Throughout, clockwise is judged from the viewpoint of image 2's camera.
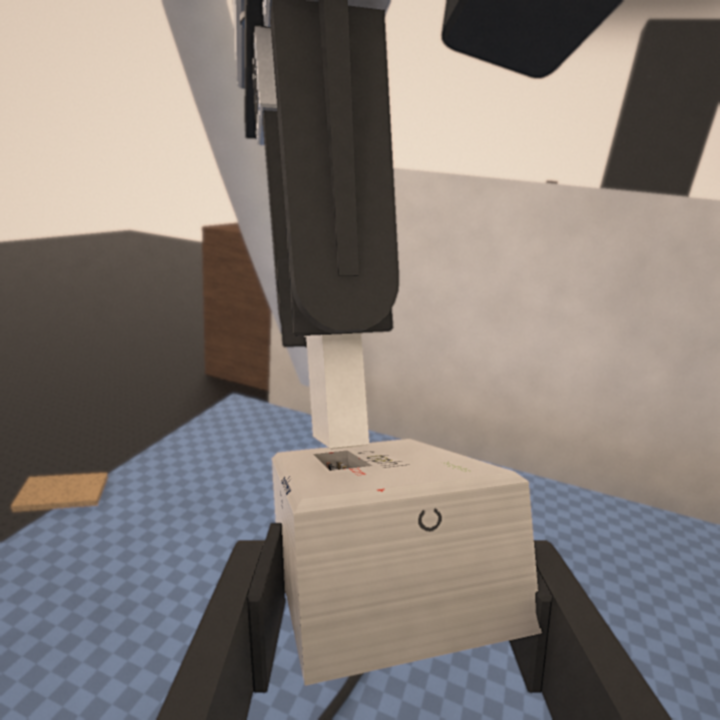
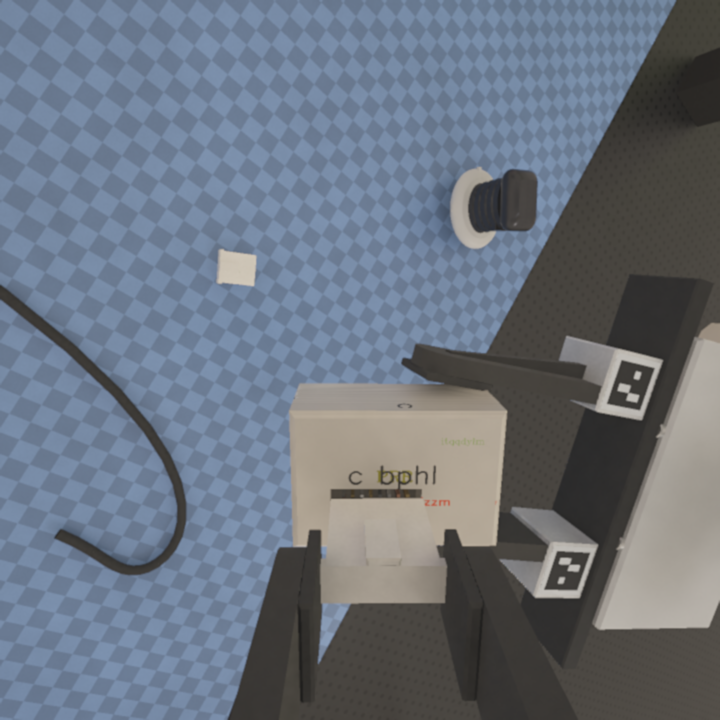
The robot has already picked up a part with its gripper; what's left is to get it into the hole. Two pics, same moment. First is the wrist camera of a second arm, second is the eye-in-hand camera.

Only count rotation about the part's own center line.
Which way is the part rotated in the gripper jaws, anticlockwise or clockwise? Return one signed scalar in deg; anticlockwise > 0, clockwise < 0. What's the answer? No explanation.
0
